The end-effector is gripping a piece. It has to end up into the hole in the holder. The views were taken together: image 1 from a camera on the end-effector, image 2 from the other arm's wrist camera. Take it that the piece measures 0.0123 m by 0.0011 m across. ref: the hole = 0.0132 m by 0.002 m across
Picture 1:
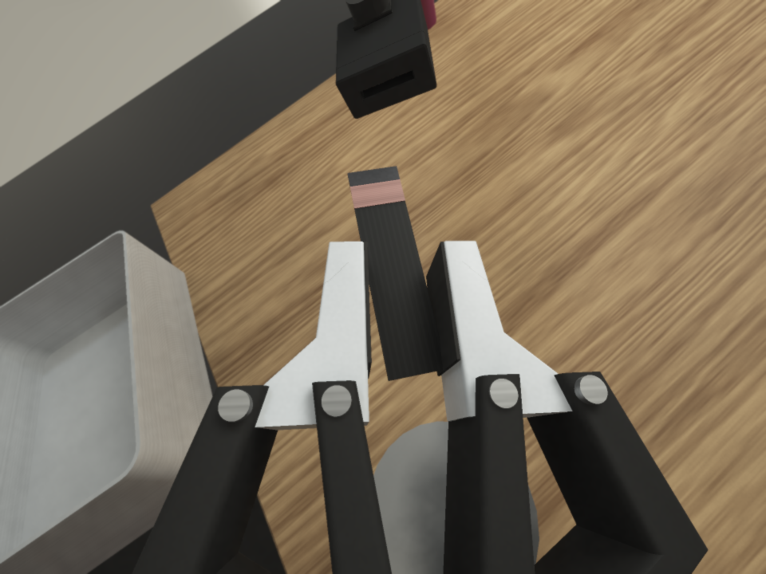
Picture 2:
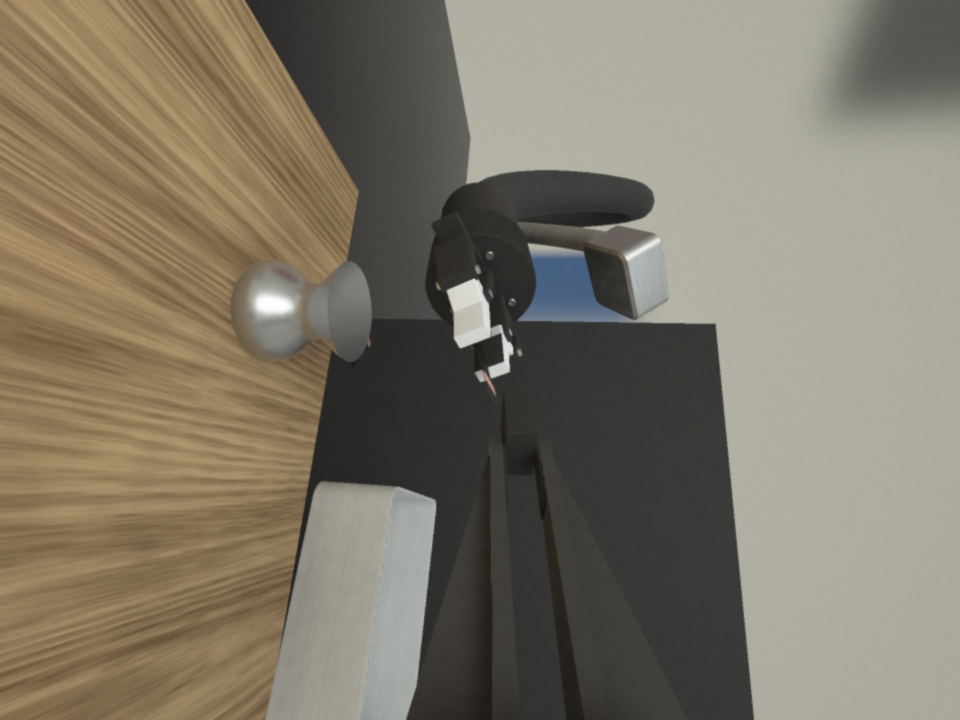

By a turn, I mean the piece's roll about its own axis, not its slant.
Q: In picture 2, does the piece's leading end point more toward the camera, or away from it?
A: Toward
